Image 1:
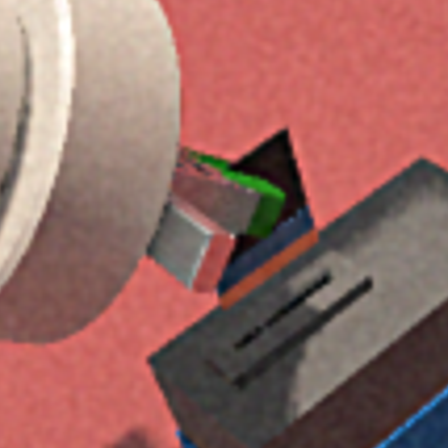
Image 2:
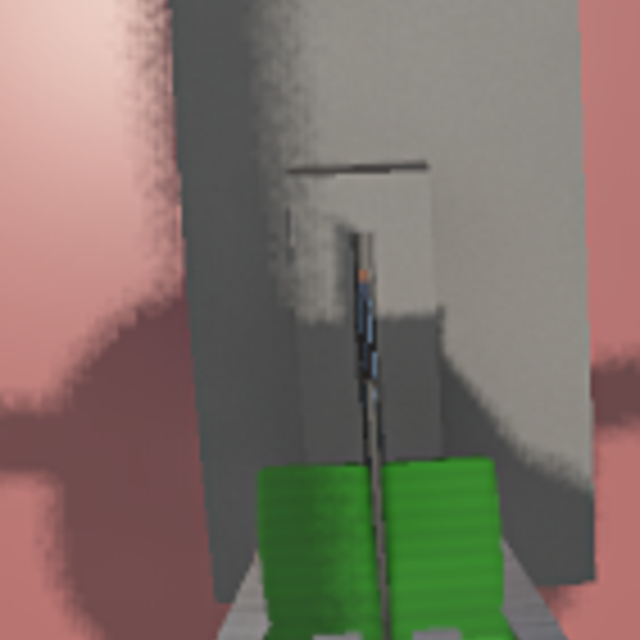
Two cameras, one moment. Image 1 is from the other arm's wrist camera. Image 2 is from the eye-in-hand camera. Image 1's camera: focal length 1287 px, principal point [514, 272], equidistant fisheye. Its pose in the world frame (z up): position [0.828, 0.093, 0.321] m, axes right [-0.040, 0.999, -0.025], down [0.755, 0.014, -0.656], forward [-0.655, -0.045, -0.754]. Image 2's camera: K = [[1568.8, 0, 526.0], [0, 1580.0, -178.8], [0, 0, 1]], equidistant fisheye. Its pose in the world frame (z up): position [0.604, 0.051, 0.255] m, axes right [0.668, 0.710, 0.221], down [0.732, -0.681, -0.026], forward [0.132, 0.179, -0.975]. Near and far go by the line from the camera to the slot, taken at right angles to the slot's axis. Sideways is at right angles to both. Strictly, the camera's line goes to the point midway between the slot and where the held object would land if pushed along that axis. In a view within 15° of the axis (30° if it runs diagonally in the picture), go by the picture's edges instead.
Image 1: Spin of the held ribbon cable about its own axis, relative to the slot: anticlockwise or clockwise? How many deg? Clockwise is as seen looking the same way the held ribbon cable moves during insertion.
0°

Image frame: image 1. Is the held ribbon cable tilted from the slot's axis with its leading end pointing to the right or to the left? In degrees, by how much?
0°

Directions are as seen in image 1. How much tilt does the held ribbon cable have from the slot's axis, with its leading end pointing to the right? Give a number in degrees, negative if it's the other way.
0

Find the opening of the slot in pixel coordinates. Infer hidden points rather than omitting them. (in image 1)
[283, 311]

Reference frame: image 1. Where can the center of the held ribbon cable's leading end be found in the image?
[271, 273]

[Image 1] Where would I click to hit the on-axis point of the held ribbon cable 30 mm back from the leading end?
[237, 167]

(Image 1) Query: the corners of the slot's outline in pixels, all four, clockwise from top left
[233, 346], [327, 274], [333, 278], [238, 350]

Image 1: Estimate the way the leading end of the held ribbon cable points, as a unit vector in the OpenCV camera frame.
[0.10, 0.71, 0.70]

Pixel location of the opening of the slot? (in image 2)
[369, 367]

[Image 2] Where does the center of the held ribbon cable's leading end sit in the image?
[371, 407]

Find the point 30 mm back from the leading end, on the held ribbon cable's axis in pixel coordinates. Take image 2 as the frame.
[380, 542]

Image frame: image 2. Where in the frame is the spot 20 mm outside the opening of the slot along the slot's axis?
[373, 439]

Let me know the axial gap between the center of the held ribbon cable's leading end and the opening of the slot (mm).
12 mm

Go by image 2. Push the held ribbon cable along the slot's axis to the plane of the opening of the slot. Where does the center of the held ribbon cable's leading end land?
[369, 367]

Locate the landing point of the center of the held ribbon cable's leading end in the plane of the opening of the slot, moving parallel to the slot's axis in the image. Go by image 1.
[283, 311]

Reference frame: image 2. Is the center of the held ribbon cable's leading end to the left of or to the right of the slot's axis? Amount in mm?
0 mm
